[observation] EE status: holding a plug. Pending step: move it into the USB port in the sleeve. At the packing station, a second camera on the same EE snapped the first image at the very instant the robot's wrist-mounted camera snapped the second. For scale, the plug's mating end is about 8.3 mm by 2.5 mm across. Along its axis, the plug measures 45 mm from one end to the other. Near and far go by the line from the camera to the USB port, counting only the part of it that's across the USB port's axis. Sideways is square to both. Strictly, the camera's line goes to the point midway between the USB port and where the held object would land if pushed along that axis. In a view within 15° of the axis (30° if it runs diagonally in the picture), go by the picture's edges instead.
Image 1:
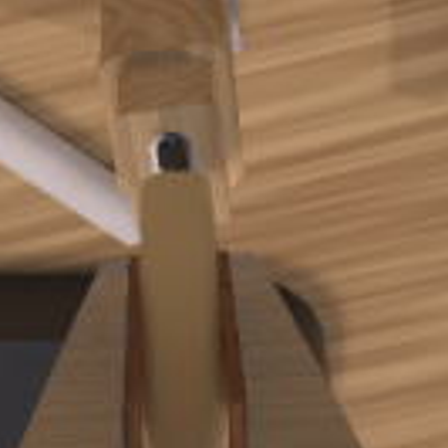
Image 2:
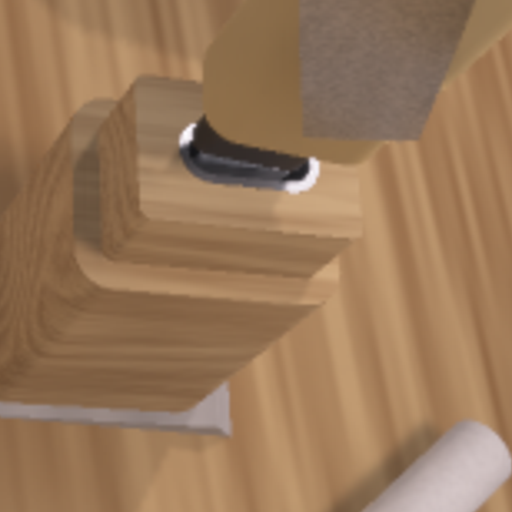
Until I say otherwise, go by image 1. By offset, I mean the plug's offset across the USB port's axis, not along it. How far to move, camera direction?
0.7 mm away from the camera.

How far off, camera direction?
0.7 mm too close to the camera.

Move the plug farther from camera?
Yes

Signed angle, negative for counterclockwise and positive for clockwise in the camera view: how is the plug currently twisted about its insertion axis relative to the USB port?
5°

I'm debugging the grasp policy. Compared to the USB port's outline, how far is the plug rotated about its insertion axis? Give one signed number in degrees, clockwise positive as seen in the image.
5°
